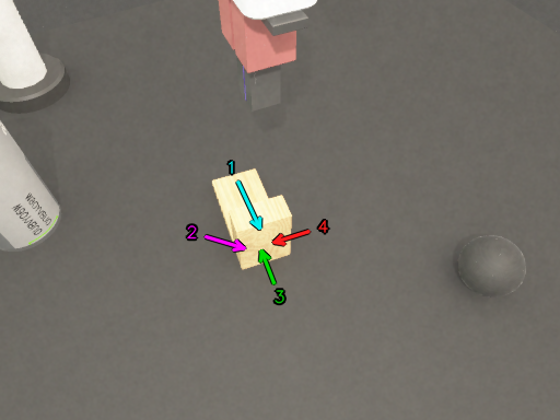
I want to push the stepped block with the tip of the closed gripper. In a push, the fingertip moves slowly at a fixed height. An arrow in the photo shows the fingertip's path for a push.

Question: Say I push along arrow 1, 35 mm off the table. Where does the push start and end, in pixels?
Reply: From (238, 182) to (259, 227)

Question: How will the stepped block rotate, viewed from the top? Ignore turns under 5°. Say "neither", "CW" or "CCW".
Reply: neither
